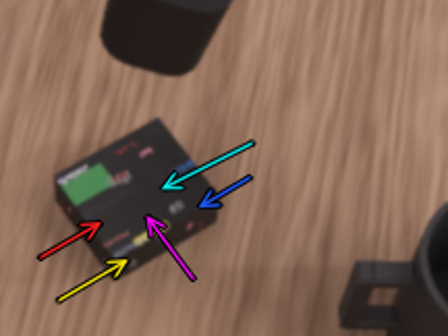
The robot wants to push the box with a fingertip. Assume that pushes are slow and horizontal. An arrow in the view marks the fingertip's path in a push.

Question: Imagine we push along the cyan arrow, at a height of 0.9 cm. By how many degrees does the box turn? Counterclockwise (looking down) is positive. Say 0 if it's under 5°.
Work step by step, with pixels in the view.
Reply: The push goes from [252, 143] to [163, 187].
In the view, it goes mostly left.
The center of mass is at [136, 199]. Projected to the push's height, it's at [136, 204].
The push's line passes through the center of mass.
Pushing left, through the center of mass, slides it with almost no turn.
Answer: 0
